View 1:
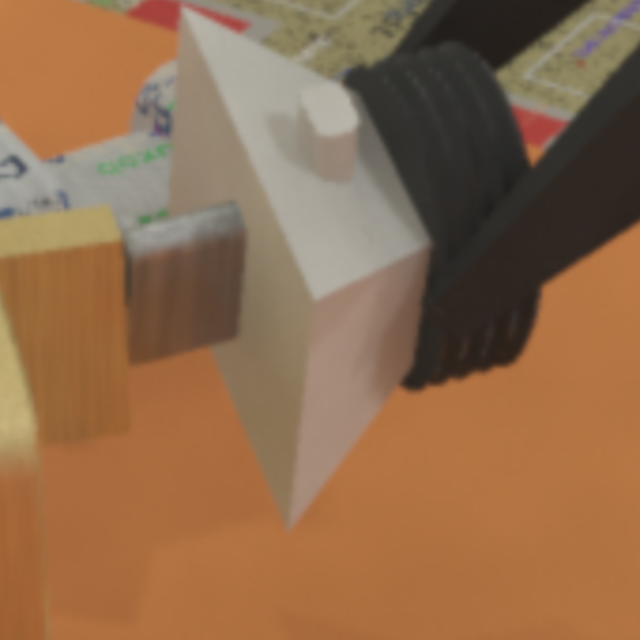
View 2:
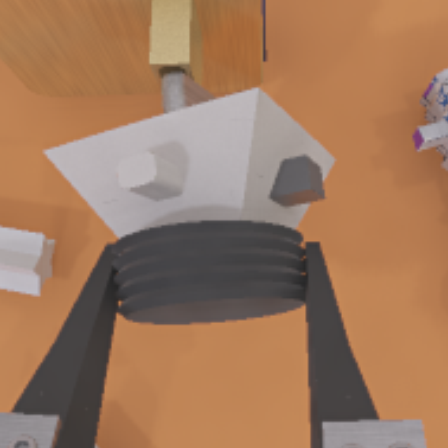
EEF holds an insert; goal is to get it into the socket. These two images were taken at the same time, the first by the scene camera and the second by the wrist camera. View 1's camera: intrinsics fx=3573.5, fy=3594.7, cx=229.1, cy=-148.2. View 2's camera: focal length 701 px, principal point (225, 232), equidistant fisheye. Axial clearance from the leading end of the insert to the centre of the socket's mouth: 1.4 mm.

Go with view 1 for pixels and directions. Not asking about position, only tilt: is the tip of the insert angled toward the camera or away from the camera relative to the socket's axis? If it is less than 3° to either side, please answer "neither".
Toward

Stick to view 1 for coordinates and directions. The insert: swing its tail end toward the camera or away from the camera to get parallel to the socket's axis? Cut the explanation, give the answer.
Toward

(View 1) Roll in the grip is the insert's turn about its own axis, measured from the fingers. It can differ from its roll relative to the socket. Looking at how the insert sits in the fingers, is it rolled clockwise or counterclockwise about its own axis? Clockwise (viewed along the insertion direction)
Counterclockwise

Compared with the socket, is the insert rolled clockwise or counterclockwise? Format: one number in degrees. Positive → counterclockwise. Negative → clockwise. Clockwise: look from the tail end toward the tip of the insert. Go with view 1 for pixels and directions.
21

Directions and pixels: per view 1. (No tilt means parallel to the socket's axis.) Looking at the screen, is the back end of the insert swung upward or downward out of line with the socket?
upward

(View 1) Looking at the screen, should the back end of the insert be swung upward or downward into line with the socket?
downward

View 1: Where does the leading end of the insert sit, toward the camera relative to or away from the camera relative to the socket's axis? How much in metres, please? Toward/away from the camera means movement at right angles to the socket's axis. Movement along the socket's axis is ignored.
Away, 0.0037 m
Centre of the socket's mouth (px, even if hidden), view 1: (119, 319)
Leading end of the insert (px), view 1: (123, 300)
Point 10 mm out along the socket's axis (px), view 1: (187, 309)
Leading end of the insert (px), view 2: (194, 92)
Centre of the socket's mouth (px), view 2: (177, 87)
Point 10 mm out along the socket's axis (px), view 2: (176, 124)
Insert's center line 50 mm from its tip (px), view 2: (214, 283)
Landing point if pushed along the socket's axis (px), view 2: (194, 87)
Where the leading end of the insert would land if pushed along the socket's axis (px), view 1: (113, 302)

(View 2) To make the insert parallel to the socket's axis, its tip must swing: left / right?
Right
